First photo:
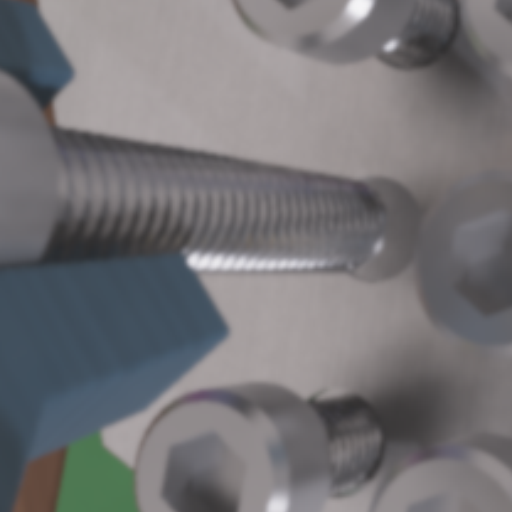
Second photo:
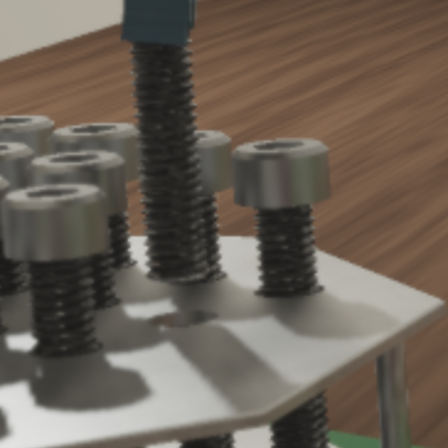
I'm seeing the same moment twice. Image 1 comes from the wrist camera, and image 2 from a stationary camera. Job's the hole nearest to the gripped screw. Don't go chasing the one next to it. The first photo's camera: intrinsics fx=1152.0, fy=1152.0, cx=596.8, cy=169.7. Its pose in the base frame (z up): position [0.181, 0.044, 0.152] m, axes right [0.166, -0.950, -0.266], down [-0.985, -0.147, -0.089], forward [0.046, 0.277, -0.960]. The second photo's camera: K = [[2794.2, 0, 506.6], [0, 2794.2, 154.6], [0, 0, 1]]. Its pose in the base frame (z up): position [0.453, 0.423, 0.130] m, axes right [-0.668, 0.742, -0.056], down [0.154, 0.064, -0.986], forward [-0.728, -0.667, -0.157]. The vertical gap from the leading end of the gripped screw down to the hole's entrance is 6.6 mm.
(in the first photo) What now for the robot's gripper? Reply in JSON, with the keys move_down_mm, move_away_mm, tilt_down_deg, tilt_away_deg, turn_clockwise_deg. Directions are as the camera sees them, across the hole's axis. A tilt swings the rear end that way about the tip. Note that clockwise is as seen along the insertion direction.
{"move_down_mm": 0.1, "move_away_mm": 0.1, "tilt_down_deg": 0, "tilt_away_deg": 0, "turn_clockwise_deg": 0}
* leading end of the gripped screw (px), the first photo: (344, 225)
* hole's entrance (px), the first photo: (373, 229)
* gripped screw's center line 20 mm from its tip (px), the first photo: (232, 215)
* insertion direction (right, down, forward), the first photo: [0.27, 0.09, 0.96]
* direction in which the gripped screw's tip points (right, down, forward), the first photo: [0.26, 0.09, 0.96]
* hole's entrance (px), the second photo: (181, 318)
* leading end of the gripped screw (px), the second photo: (177, 276)
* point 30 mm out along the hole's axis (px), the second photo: (167, 126)
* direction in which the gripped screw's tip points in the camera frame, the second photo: [0.06, 0.99, 0.16]
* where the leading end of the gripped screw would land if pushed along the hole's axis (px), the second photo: (181, 318)
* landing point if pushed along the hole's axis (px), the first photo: (374, 228)

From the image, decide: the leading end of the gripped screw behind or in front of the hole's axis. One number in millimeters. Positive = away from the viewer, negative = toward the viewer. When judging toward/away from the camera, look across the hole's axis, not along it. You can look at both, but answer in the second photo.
0.0
